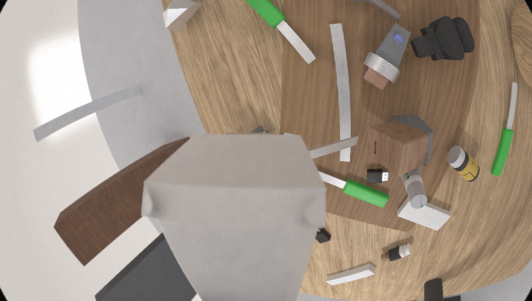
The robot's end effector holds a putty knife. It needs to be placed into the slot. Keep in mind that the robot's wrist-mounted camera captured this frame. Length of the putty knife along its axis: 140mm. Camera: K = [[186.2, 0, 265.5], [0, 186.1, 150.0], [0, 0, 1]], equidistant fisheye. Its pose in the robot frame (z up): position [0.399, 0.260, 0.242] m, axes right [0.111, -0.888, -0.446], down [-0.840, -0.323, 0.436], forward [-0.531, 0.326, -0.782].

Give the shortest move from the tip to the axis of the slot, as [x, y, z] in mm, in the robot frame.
[-10.4, -6.4, 3.4]
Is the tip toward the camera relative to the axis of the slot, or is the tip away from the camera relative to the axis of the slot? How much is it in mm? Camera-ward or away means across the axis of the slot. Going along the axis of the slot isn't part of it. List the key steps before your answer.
Tip at [357, 140], slot at [375, 147]
Gap along the axis ≈ 21.4 mm
Pushed straight in, it lands at [373, 135]
Its miss has a component of 1.1 px toward the camera
Scale that way ≈ 0.51 px/mm
Offset = 1.1 / 0.51 = 2.2 mm
Final answer: Toward, 2.2 mm
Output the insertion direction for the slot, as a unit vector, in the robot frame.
[0.29, -0.77, -0.57]
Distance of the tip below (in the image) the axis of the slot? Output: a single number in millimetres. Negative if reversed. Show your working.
Tip at [357, 140], slot at [375, 147]
Gap along the axis ≈ 21.4 mm
Pushed straight in, it lands at [373, 135]
Its miss has a component of 11.7 px up in the image
Scale that way ≈ 0.94 px/mm
Offset = 11.7 / 0.94 = 12.4 mm
Final answer: -12.4
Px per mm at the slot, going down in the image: 0.9
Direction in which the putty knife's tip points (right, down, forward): [0.96, -0.27, 0.02]
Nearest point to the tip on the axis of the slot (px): [359, 152]
